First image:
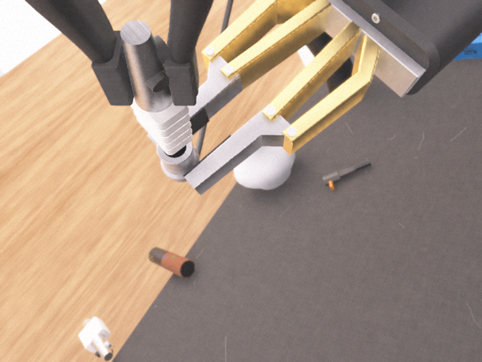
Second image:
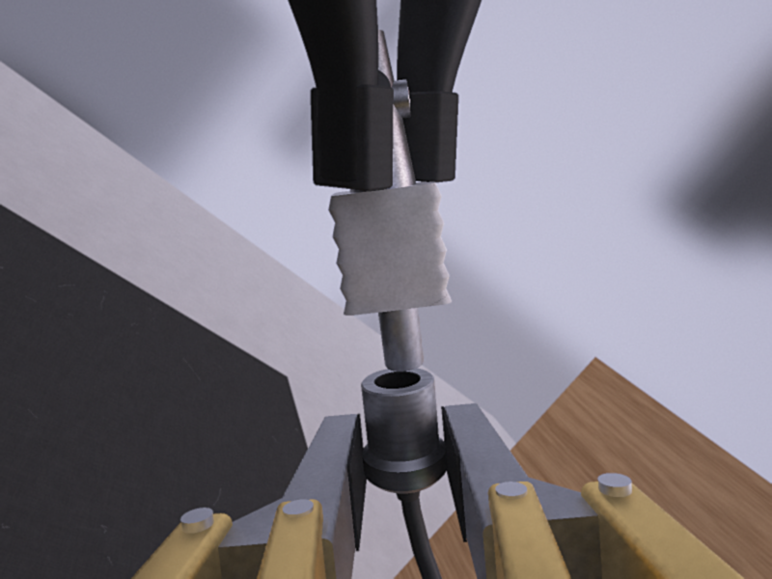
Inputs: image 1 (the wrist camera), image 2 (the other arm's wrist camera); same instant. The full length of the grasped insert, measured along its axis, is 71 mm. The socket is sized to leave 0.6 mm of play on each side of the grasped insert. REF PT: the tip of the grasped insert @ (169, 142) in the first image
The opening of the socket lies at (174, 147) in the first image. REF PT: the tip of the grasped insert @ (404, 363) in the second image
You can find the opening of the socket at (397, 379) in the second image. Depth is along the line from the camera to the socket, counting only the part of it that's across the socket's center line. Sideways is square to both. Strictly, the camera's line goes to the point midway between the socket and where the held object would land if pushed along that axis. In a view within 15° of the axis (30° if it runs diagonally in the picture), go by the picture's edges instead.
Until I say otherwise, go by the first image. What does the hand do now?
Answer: Tilt the grasped insert's rear end 2° left, pivoting on its tip. Move the grasped insert 1.5 mm right and 1.6 mm closer to the camera. Then slide it straight in.
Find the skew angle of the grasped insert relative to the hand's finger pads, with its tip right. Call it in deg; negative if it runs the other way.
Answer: -3
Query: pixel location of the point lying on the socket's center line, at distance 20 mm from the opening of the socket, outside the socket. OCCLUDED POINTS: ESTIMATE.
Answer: (167, 127)
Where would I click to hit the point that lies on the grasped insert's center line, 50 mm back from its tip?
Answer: (149, 78)
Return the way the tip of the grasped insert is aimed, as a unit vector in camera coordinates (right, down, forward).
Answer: [-0.06, 0.31, 0.95]
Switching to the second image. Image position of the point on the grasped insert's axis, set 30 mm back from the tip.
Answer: (389, 236)
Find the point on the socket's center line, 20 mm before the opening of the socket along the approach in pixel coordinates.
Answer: (389, 295)
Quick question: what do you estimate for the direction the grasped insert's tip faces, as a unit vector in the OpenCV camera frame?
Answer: [0.12, 0.96, 0.24]
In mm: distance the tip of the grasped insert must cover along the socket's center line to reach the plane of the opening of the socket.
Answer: 3.3 mm
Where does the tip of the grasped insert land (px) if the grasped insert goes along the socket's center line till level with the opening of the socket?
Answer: (405, 377)
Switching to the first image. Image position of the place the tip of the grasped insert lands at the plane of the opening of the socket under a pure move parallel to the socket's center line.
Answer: (170, 145)
